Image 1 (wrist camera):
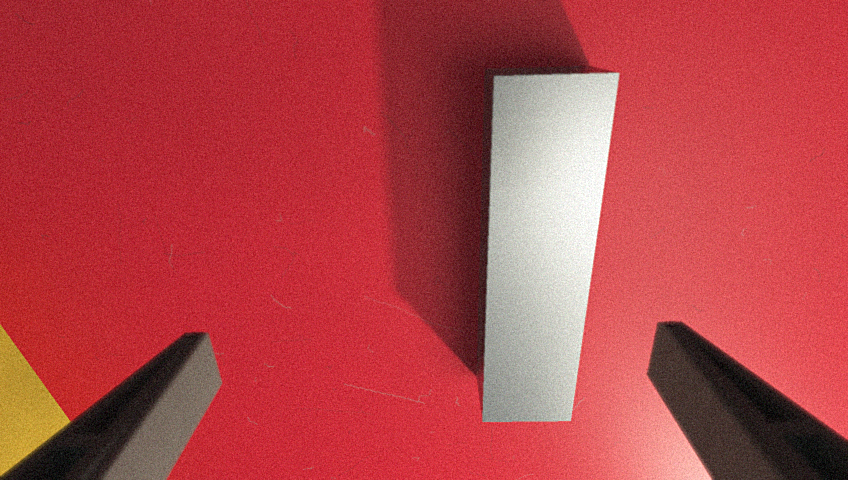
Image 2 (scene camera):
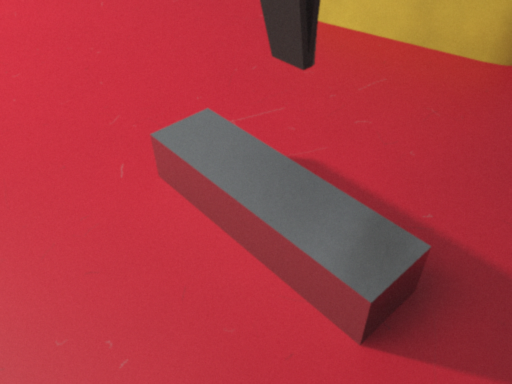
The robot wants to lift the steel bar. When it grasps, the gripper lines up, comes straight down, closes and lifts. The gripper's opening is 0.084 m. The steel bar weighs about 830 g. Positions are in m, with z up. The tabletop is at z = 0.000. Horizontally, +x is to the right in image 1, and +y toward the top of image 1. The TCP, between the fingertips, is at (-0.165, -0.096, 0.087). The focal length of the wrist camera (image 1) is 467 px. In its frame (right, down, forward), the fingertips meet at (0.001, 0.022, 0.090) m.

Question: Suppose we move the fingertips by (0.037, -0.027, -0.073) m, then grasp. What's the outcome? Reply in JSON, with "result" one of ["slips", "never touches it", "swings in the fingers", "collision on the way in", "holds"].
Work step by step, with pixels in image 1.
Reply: Open fingertips: (415, 287) and (651, 282)
Their height above the table: 0.014 m
Way in: clear.
The fingers overlap it by 0.011 m from their tips.
Width at the pads: 0.033 m
Once gripped, the pads press on it head-on.
Weight: about 830 g
Center of mass: (531, 260), 0.009 m horizontally from the middle of where it's gripped
The pads can hold that.
Answer: {"result": "holds"}

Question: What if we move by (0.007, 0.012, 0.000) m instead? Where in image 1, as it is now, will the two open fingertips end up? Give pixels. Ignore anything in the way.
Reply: (239, 304) and (702, 293)

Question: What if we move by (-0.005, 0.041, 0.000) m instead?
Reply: (136, 147) and (673, 129)

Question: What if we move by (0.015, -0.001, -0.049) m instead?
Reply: (337, 251) and (628, 243)

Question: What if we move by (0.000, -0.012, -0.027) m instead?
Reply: (268, 328) and (595, 320)

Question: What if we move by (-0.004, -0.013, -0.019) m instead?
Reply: (242, 349) and (589, 342)

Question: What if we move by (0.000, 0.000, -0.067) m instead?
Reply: (301, 225) and (561, 218)

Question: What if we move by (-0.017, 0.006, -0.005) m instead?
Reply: (136, 316) and (560, 306)

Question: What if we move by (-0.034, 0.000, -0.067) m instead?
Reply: (198, 224) and (456, 217)
